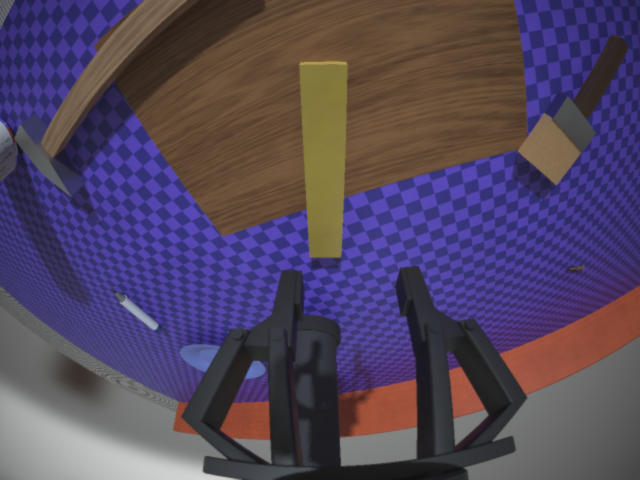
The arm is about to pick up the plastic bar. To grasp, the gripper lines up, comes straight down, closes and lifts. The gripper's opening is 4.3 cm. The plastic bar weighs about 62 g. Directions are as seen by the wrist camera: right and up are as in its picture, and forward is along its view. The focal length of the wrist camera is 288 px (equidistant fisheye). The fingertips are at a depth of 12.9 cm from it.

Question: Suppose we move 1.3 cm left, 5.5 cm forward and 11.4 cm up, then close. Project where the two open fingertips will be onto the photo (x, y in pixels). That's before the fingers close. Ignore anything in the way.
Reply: (291, 103) and (352, 101)

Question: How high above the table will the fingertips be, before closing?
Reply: 0.6 cm

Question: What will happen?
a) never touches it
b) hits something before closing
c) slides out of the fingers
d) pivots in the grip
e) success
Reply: e
